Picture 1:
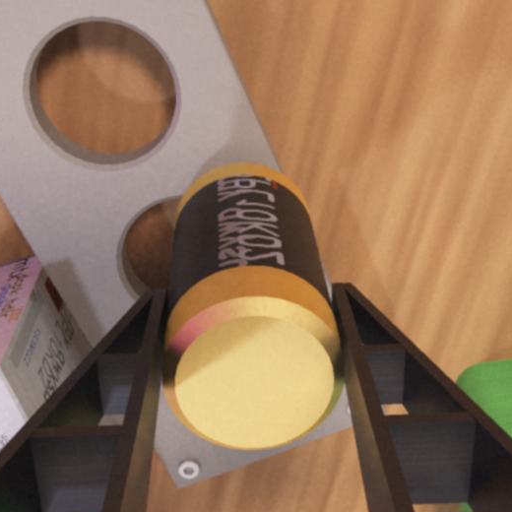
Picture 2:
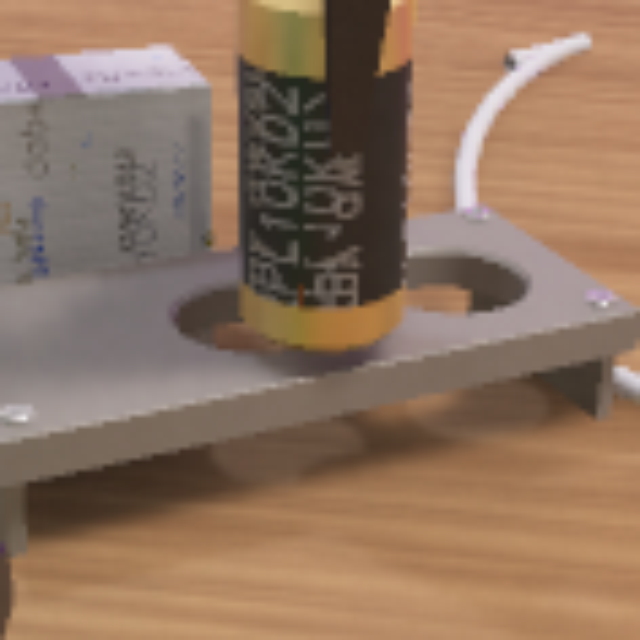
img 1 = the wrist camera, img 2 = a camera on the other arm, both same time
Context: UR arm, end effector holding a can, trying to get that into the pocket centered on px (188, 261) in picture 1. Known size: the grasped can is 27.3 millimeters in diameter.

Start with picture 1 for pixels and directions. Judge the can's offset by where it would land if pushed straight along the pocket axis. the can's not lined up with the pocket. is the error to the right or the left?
to the right
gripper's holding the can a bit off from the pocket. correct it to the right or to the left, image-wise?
to the left
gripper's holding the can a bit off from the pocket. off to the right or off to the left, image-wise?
to the right
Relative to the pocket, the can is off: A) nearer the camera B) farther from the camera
A
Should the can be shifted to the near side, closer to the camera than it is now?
No
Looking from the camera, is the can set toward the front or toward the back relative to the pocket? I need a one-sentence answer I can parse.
It is set toward the front.
